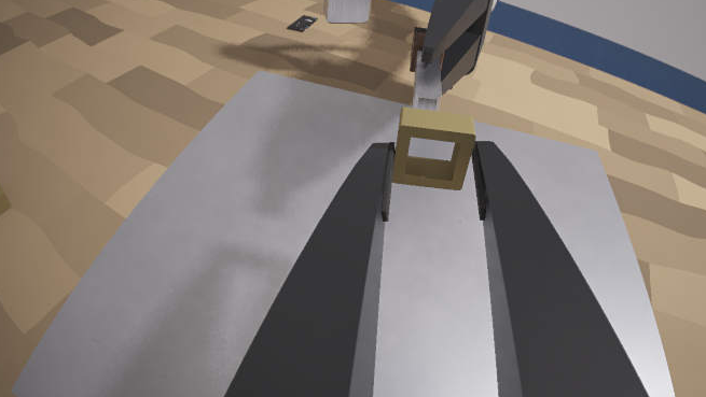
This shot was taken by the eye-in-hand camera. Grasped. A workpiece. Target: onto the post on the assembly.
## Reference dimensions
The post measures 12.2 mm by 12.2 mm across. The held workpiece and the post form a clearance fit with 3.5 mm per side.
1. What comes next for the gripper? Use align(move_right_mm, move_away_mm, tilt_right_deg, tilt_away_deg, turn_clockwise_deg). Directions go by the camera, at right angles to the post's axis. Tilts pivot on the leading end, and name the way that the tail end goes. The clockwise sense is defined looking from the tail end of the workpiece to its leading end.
align(-2.3, -0.3, 0, 0, 0)
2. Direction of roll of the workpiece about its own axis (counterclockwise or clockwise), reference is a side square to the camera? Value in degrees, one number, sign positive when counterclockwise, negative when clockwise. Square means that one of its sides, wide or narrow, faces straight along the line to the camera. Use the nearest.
-9
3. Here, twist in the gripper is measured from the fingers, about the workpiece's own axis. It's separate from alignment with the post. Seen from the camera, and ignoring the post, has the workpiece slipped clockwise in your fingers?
Yes
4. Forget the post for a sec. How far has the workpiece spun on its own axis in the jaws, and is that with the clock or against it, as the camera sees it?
10 degrees with the clock
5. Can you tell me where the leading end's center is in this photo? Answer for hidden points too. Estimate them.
x=432, y=140
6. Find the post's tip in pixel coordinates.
x=426, y=106
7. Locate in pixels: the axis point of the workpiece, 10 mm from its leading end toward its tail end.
x=432, y=155
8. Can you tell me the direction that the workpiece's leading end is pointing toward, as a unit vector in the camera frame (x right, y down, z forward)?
[0.01, -0.56, 0.83]
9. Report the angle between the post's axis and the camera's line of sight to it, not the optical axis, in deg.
32
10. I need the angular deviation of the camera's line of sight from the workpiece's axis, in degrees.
36
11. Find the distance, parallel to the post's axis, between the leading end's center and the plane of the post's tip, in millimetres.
26.0 mm
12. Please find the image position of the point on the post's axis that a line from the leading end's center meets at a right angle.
x=426, y=139
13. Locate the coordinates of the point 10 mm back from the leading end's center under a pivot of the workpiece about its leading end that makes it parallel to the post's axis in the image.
x=432, y=155
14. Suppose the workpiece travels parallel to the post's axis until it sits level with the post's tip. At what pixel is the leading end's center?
x=431, y=107
